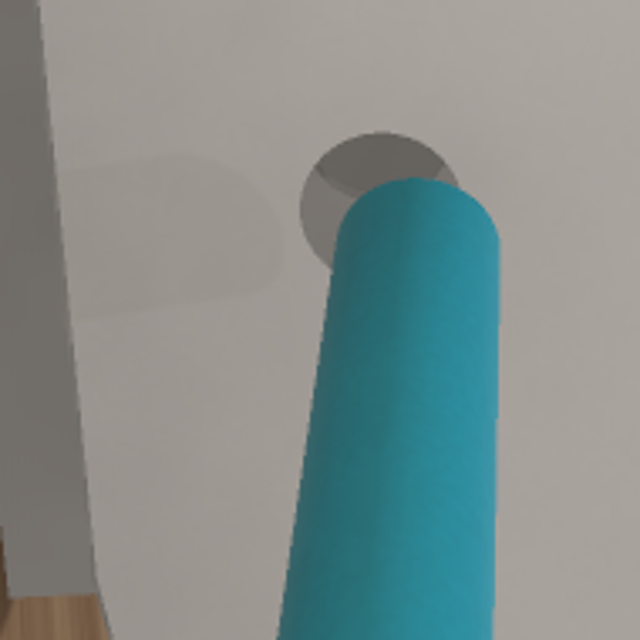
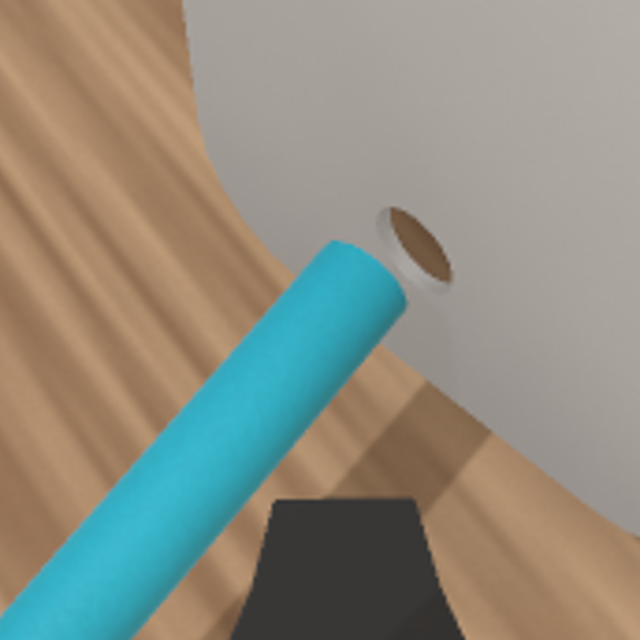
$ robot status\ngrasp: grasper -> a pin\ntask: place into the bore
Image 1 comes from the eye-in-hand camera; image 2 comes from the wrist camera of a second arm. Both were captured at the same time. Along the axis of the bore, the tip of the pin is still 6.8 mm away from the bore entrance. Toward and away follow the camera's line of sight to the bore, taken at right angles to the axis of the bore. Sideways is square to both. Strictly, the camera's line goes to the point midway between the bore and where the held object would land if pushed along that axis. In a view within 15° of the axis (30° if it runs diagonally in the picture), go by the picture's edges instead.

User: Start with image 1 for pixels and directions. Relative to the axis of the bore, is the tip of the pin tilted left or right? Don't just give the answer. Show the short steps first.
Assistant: Tip at (417, 249)
30 mm back along its center line: (390, 579)
If it were straight, that would be at (435, 487)
The difference has a component of 49.3 px left
At about 21.72 px/mm, that's 49.3 / 21.72 = 2.3 mm
Its tail end leans asin(2.3 / 30) = 4° that way, so its tip points right
So: right

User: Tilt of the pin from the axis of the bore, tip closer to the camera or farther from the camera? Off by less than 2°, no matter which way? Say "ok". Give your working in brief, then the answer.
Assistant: Tip at (417, 249)
30 mm back along its center line: (390, 579)
If it were straight, that would be at (435, 487)
The difference has a component of 94.3 px farther from the camera
At about 19.54 px/mm, that's 94.3 / 19.54 = 4.8 mm
Its tail end leans asin(4.8 / 30) = 9° that way, so its tip points closer to the camera
So: closer
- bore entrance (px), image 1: (381, 209)
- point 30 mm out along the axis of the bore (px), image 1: (387, 422)
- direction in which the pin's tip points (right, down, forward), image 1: [0.08, -0.42, 0.91]
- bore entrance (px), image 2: (414, 251)
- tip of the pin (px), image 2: (364, 278)
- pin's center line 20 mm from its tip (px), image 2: (231, 435)
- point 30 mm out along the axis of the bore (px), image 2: (176, 440)
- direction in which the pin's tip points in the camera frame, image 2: [0.60, -0.67, 0.45]
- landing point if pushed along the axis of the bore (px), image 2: (415, 238)
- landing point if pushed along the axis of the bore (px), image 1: (415, 209)

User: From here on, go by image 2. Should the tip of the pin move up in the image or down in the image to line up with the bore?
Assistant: down

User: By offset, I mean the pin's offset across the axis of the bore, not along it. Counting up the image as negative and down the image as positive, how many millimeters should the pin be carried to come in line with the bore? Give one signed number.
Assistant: +0.9 mm
